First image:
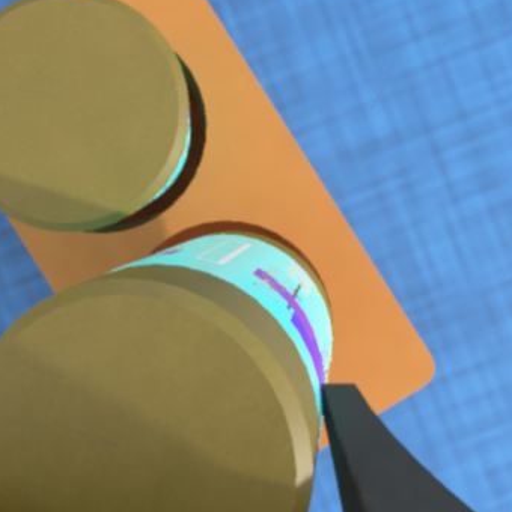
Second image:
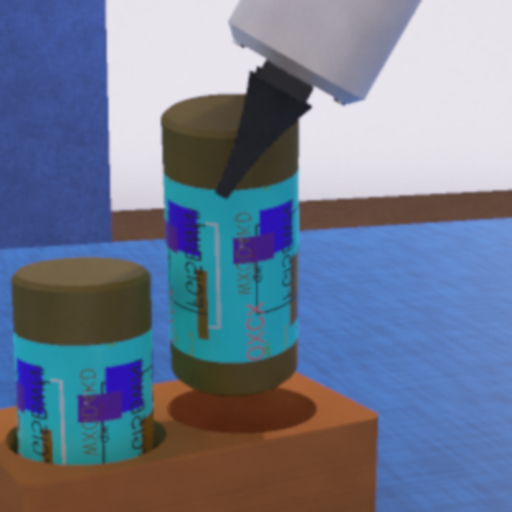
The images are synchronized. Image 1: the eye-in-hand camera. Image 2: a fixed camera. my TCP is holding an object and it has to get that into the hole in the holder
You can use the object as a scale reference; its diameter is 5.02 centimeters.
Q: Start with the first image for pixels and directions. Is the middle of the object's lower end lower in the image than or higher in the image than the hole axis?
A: Higher
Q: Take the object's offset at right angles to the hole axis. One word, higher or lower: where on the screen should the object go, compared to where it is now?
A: lower
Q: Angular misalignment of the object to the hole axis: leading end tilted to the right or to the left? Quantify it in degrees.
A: Right, 11°
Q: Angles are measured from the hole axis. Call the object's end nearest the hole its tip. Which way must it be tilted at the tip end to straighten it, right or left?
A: left
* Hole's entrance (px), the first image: [226, 326]
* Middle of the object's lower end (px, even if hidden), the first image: [235, 326]
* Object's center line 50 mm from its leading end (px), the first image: [200, 370]
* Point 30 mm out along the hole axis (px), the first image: [231, 349]
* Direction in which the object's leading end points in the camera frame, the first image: [0.23, -0.02, 0.97]
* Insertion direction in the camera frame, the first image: [0.03, -0.03, 1.00]
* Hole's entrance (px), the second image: [241, 407]
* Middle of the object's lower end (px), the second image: [234, 367]
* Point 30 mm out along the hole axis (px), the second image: [242, 334]
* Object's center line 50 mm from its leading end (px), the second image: [232, 251]
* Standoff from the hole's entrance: 16 mm
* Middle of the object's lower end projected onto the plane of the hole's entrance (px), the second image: [234, 405]
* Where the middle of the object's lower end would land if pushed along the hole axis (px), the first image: [232, 315]
